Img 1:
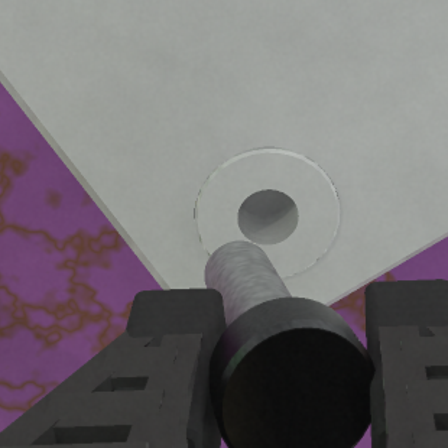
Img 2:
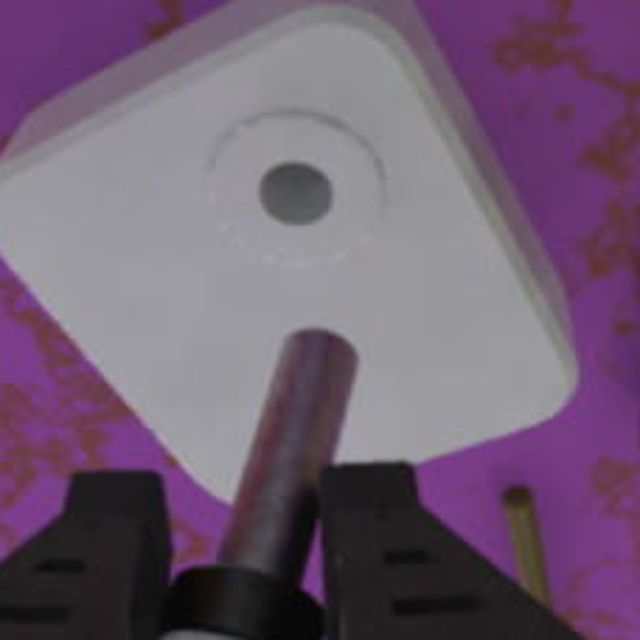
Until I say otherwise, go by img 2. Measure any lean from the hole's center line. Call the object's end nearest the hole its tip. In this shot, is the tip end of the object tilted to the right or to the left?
It's tilted to the right.
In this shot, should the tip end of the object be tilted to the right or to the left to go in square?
It should be tilted to the left.
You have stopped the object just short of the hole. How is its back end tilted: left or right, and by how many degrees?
Left, 7°
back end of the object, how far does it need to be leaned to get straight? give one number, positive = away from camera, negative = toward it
-11°
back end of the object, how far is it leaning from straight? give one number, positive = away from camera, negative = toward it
+11°
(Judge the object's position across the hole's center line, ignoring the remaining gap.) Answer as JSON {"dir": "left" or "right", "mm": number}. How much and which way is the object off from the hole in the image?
{"dir": "right", "mm": 5.2}
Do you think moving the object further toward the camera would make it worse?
No
